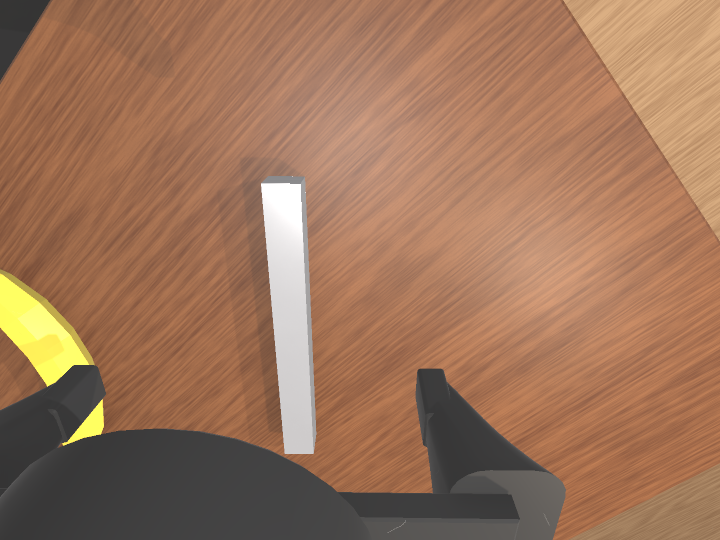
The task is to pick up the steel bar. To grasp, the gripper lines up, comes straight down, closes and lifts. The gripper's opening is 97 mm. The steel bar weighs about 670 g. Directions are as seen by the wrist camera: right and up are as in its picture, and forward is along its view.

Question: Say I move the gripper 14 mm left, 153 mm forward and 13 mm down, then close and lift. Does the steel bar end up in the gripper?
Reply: Yes.

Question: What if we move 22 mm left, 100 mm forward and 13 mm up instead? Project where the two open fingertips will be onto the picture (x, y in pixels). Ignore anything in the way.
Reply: (174, 308) and (350, 310)

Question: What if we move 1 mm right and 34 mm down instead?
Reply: (107, 490) and (420, 494)
